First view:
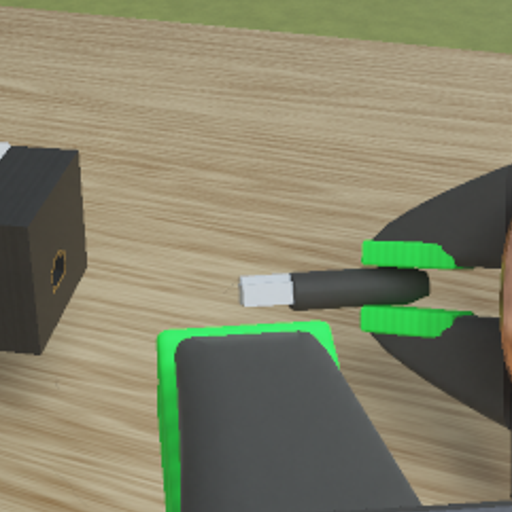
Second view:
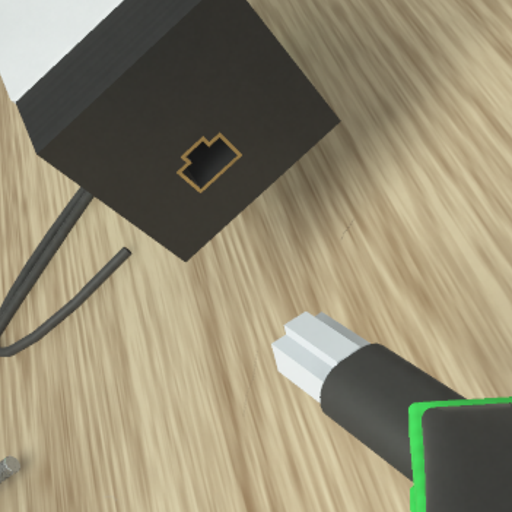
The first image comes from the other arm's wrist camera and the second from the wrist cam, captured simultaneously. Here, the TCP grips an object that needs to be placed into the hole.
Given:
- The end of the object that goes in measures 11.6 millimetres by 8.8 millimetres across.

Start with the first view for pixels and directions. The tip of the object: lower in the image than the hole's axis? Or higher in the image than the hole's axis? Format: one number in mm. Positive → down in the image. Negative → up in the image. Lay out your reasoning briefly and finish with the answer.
Leading end at [241, 294], hole at [58, 271]
Gap along the axis ≈ 59.6 mm
Pushed straight in, it lands at [53, 277]
Its miss has a component of 6.6 px down in the image
Scale that way ≈ 3.14 px/mm
Offset = 6.6 / 3.14 = 2.1 mm
=> 2.1
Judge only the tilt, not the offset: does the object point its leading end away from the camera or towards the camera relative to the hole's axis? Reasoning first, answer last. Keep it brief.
If it were straight, the object would be seen about 83° from end-on
It's seen about 97° from end-on
Its tail end leans 97 - 83 = 14° away from the camera, so its leading end points towards the camera
=> towards
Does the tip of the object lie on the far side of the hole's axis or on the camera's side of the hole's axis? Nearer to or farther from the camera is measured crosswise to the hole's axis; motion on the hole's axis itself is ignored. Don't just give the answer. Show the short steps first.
The first view: leading end at [241, 294], hole at [58, 271]
The second view: leading end at [299, 340], hole at [209, 163]
Let g be the gap along the axis, d the offset away from the first view's camera, and s the offset downward in the first view
s ≈ 2.1 mm
In the first view it looks 55.7 mm out along the axis: 0.96 g + 0.29 d = 55.7
In the second view it looks -5.0 mm across the axis (right is positive): 0.92 d - 0.39 s = -5.0
Solving: g = 59.4 mm, d = -4.5 mm
=> camera's side
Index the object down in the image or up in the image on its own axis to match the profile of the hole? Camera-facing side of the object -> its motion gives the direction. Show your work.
Across its leading end, its midline runs from [240, 280] to [242, 309]
Matched to the hole, that would run from [241, 282] to [240, 307]
So it's rolled about 30° up in the image
=> down
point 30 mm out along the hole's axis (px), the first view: [149, 279]
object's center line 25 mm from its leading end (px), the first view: [322, 289]
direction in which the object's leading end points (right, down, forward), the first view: [-1.00, 0.06, -0.02]
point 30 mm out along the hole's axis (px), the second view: [259, 234]
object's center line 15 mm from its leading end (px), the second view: [353, 378]
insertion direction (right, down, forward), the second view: [-0.50, -0.61, 0.61]
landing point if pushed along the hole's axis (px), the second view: [192, 175]
